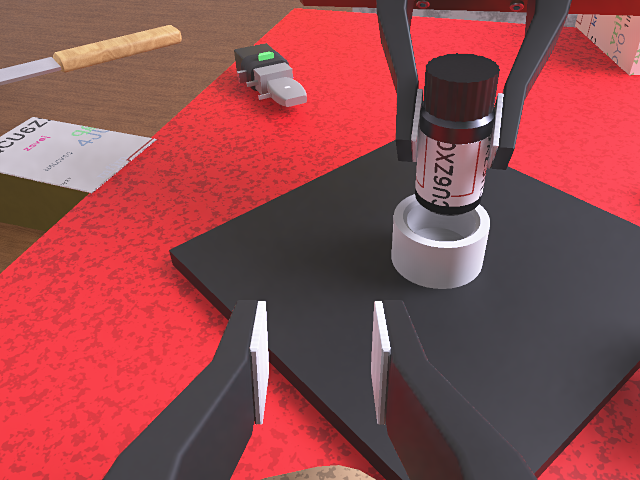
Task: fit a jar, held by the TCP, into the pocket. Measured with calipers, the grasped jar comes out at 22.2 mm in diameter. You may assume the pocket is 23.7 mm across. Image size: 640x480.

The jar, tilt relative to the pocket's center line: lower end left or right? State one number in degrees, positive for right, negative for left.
0.8
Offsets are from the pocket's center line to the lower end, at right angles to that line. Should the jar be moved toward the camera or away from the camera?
toward the camera
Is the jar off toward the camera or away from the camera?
away from the camera
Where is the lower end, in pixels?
(447, 199)
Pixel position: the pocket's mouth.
(441, 217)
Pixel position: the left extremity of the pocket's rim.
(407, 213)
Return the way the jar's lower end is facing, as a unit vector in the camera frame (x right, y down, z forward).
[0.05, 0.77, 0.64]
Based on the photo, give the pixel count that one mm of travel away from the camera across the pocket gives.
1.7
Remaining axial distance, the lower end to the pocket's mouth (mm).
7 mm
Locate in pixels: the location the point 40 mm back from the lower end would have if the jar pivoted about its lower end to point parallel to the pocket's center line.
(461, 90)
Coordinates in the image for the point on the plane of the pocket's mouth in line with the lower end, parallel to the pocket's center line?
(445, 215)
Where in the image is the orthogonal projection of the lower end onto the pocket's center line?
(443, 202)
